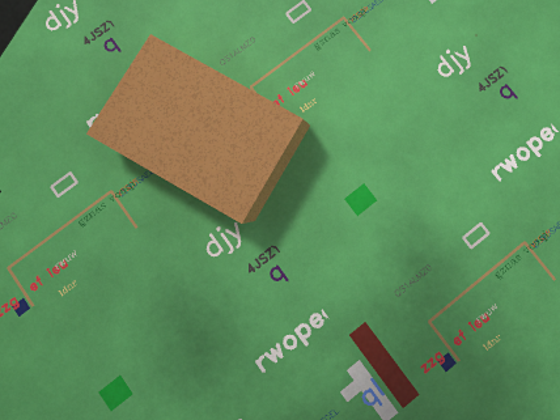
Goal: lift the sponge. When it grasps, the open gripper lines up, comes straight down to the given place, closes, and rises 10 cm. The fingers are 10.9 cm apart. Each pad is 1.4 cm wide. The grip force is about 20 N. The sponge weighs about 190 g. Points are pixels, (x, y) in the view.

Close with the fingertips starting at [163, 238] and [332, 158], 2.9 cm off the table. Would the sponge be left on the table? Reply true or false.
true
